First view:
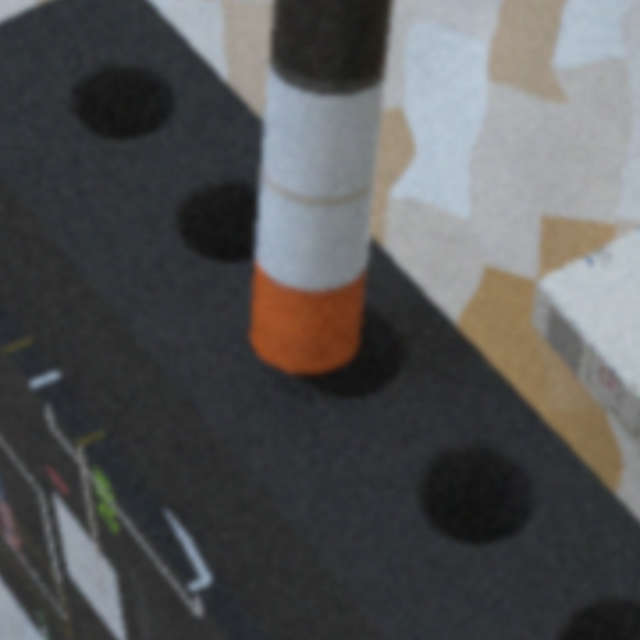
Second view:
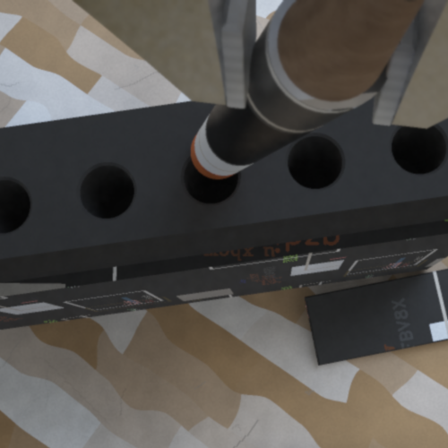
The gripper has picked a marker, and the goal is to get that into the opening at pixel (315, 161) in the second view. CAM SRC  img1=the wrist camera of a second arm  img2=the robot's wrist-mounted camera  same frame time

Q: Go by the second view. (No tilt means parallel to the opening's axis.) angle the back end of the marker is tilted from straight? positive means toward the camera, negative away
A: +11°
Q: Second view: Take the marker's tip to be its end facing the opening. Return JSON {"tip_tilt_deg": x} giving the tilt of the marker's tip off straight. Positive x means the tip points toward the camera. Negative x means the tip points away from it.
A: {"tip_tilt_deg": -11}
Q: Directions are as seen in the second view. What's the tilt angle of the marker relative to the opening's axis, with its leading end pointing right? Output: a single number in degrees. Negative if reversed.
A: -10
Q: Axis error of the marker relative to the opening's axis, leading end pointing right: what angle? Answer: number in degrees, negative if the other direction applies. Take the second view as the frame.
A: -10
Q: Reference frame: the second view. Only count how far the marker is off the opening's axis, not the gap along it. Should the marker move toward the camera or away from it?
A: toward
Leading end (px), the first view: (304, 344)
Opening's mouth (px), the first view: (232, 219)
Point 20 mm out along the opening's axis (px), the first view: (225, 108)
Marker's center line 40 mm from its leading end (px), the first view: (329, 48)
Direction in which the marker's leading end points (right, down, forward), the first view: [-0.14, 0.81, 0.57]
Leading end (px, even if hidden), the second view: (217, 152)
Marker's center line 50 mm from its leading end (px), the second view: (249, 122)
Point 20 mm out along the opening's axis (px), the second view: (319, 135)
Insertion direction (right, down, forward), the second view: [0.02, 0.16, 0.99]
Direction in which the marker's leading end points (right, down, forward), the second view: [-0.16, -0.02, 0.99]
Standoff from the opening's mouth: 2 mm
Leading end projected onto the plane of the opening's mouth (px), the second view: (218, 155)
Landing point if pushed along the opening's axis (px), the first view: (304, 356)
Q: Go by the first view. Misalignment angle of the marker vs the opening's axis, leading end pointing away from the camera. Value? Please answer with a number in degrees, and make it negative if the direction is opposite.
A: -14
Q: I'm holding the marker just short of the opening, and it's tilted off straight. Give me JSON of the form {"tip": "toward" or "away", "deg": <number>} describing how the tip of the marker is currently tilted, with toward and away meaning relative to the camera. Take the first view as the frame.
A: {"tip": "toward", "deg": 14}
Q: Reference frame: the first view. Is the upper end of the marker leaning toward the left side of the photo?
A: No
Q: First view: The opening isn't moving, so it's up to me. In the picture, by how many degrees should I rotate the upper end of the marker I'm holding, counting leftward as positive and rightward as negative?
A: 5°
